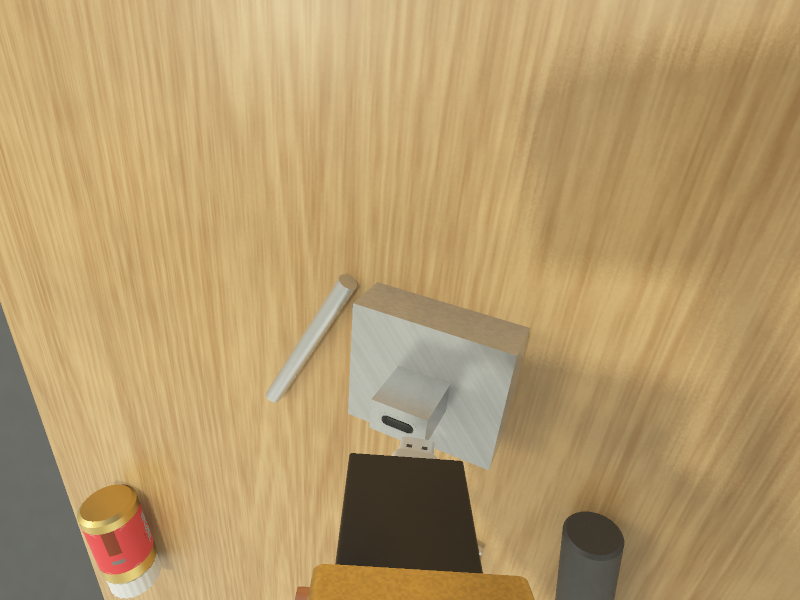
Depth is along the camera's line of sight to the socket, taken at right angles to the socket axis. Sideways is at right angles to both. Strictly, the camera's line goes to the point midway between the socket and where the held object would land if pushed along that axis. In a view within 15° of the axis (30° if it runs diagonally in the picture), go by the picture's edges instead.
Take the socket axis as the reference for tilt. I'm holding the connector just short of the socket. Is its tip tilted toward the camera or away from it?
Away from the camera.
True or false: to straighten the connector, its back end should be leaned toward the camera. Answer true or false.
false
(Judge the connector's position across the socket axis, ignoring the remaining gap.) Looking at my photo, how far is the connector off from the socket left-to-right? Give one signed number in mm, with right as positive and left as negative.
+6.5 mm
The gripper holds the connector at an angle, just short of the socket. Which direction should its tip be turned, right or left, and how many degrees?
Right, 15 degrees
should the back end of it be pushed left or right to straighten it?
left
